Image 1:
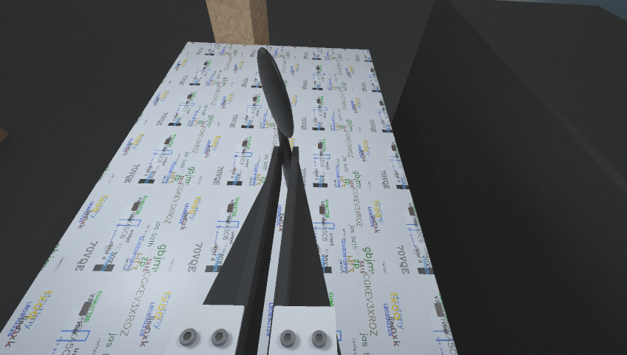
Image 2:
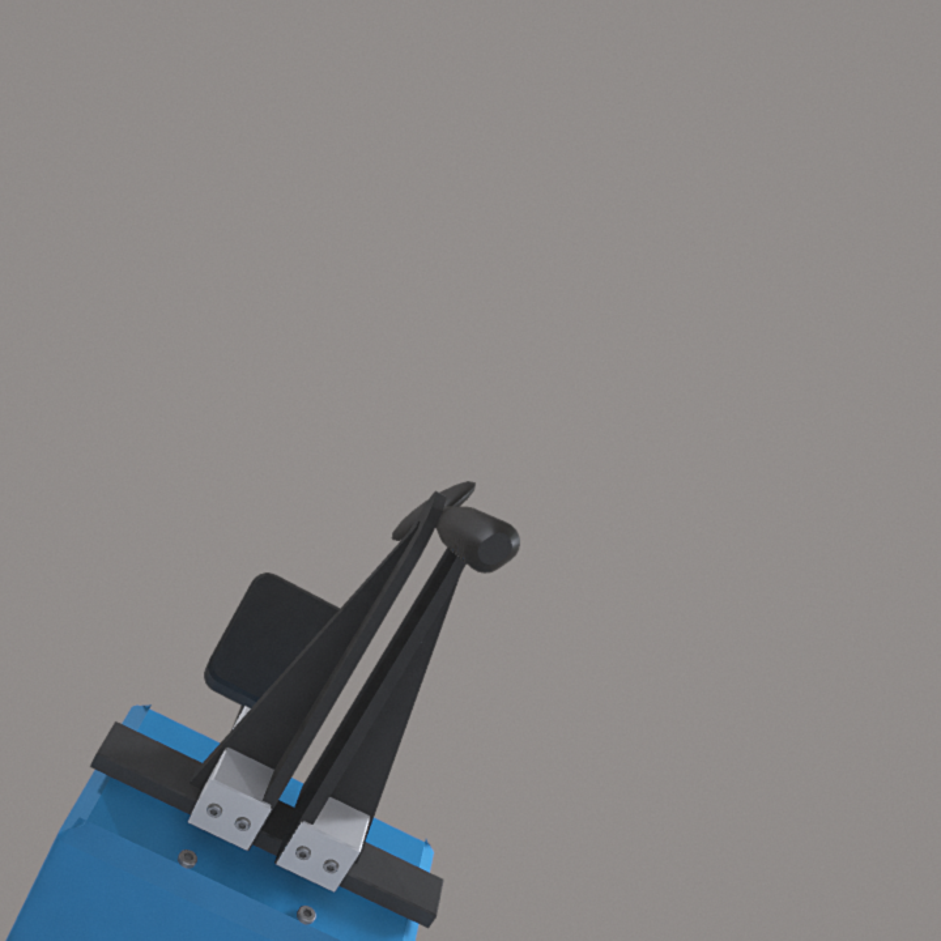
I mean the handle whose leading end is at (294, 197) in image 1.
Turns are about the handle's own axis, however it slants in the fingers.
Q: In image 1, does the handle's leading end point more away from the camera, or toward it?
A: away

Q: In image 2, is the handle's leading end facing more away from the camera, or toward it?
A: toward

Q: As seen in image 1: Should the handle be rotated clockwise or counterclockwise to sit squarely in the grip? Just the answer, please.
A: clockwise

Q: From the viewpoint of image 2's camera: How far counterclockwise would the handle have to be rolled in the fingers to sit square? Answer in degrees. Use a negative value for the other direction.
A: 28.4
